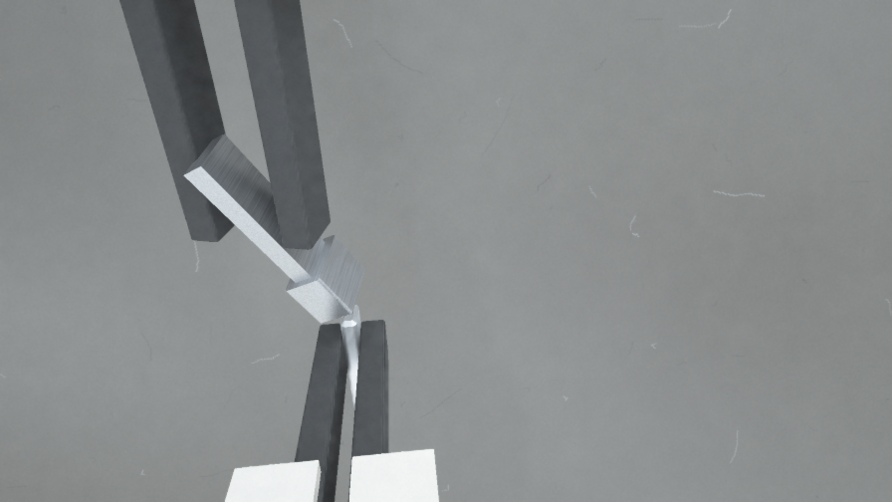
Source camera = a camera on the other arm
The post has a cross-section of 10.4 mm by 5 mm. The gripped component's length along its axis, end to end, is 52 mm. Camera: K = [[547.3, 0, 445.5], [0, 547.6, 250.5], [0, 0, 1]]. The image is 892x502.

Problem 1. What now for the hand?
Tilt the gripped component's rear end 29° right, pivoting on its leading end. Turn it 13° counterclockwise, as seen from its rear end. Shift the gripped component 1 mm right and 6 mm away from the camera. Then guide it straight on.
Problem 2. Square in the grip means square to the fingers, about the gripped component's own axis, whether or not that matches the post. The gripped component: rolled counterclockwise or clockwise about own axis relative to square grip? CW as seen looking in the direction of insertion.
Counterclockwise
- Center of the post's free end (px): (349, 312)
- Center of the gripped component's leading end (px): (343, 295)
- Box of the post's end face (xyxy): [344, 304, 353, 320]
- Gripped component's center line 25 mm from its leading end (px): (283, 234)
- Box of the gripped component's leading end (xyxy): [319, 268, 366, 324]
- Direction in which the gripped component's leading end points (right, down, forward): [0.49, 0.66, 0.57]
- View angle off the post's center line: 52°
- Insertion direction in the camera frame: [0.03, 0.84, 0.53]
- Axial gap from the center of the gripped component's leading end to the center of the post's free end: 11 mm
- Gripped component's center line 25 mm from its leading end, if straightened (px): (331, 216)
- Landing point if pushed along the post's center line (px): (348, 326)
